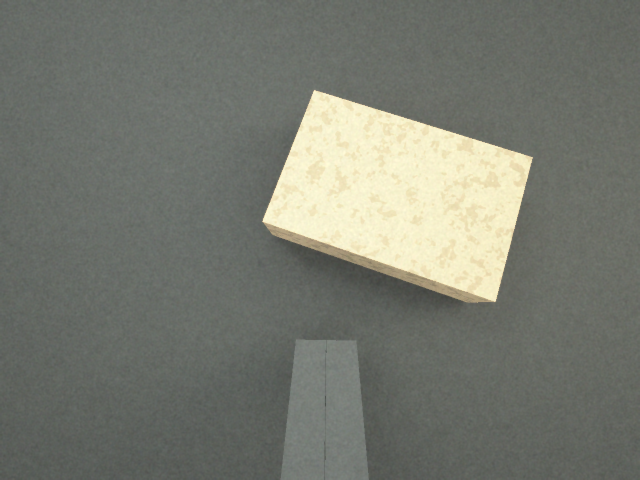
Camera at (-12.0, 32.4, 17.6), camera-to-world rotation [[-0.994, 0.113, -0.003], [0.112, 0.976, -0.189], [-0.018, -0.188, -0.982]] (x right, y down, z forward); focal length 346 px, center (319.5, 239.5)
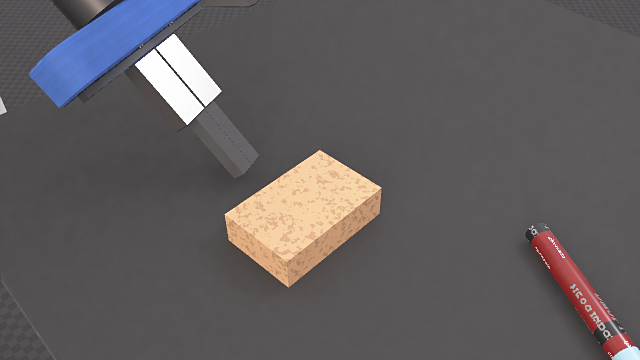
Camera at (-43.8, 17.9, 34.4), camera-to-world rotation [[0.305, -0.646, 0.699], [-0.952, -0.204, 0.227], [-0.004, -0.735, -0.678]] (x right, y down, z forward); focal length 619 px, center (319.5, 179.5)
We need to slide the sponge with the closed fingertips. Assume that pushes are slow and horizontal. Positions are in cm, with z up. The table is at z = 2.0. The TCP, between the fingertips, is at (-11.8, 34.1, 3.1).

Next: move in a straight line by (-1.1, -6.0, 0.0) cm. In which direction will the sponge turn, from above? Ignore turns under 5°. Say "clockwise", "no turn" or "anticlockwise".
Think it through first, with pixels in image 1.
The push goes from (326, 350) to (334, 205).
In image 1, it goes mostly up.
The center of mass is at (392, 199).
The push's line passes left of the center of mass.
Pushing up, left of the center of mass, turns it clockwise.
Answer: clockwise

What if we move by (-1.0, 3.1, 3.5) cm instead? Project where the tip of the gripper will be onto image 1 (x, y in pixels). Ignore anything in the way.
(372, 474)

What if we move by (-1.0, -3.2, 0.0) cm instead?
(340, 269)
